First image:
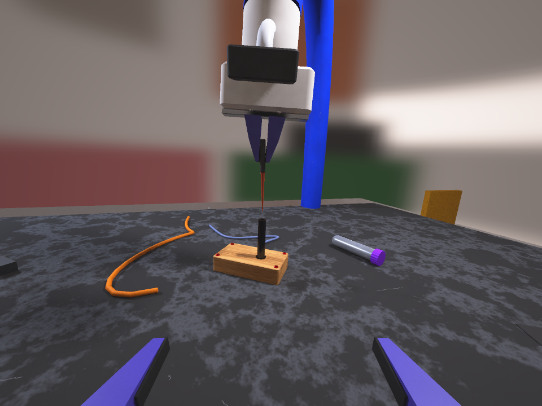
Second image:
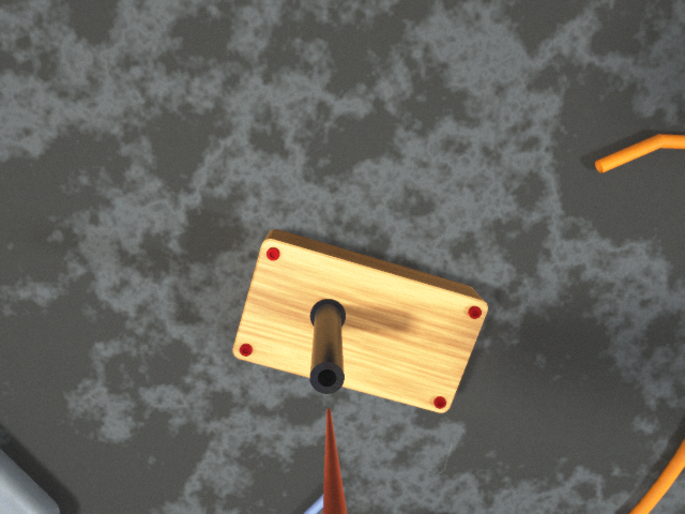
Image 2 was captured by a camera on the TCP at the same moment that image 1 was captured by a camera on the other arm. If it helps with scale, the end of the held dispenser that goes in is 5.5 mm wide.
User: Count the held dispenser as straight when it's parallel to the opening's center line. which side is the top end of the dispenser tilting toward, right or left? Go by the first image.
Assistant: left
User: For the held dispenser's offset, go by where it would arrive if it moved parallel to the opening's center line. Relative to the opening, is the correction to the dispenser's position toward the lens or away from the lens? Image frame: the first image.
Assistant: Toward the lens
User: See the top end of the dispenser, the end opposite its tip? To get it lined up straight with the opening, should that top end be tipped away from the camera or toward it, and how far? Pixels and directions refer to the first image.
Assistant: Away from the camera, 5 degrees.
